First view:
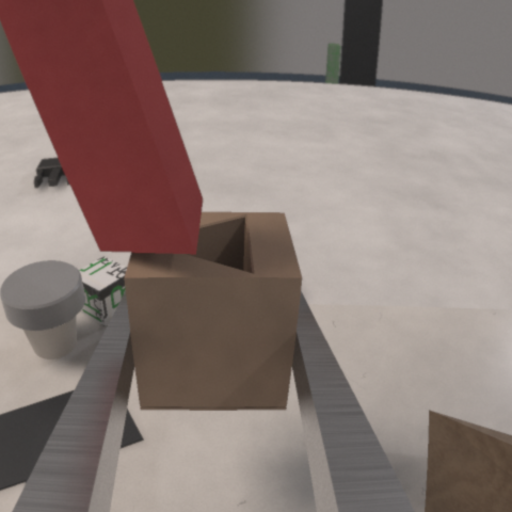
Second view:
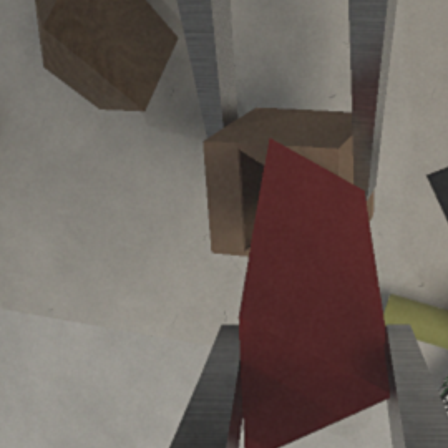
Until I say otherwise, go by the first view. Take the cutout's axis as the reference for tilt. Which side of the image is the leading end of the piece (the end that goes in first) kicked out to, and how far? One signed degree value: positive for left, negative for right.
-17°
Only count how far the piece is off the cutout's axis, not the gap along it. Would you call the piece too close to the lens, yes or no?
Yes
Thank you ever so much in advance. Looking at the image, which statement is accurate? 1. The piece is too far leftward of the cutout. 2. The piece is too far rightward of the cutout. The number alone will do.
1
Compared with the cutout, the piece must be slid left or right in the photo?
Right
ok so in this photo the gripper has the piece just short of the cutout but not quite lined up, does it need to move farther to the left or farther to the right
farther to the right
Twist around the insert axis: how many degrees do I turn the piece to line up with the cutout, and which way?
2°, counterclockwise
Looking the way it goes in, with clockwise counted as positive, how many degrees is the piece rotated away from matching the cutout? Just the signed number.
+2
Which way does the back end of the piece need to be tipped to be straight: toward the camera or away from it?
The back end needs to be tipped toward the camera.
